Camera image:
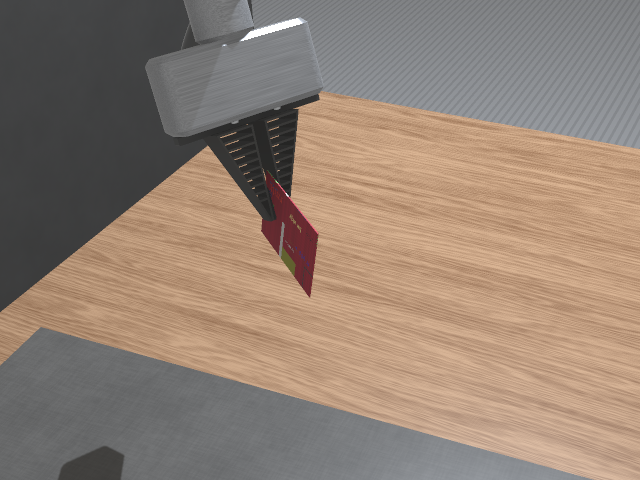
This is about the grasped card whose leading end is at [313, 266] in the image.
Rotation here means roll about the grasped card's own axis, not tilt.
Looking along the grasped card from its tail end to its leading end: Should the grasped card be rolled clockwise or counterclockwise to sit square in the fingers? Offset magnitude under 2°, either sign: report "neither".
Clockwise
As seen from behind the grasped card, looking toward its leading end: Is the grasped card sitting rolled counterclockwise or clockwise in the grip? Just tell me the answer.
Counterclockwise
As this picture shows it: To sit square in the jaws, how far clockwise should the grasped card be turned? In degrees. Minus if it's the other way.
-8
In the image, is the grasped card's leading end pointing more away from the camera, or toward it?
Toward
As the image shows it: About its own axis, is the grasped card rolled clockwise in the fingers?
Yes
